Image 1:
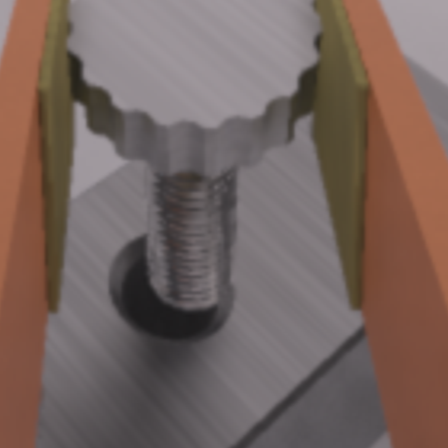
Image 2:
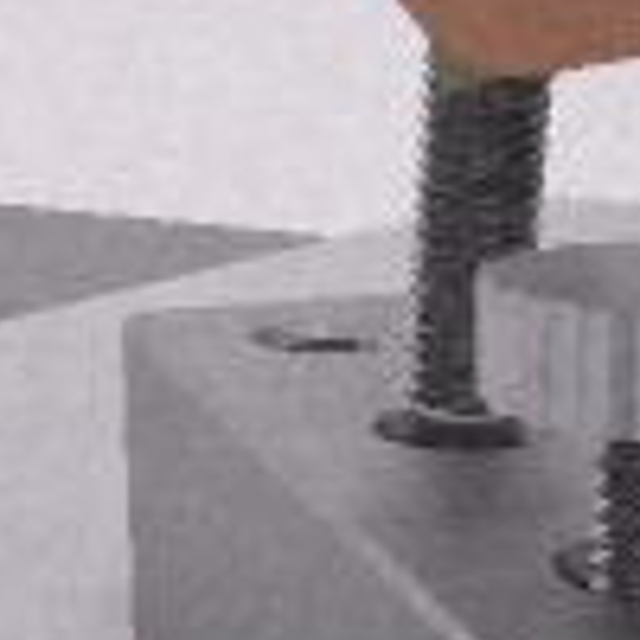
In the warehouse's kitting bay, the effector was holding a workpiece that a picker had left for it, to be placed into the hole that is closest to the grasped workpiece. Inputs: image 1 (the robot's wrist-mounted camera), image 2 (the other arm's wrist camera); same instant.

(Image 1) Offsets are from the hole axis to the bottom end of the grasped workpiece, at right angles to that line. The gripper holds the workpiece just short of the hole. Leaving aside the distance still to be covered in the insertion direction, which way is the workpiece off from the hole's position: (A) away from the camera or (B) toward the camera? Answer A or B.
A
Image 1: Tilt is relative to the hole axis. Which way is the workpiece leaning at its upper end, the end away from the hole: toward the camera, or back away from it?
Toward the camera
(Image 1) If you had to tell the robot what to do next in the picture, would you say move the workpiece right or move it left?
I'd say move it left.
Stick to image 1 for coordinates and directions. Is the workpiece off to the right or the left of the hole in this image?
The right
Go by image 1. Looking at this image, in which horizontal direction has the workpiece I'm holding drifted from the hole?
To the right.
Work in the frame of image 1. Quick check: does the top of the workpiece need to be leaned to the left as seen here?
No.
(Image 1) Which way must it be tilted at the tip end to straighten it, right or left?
left
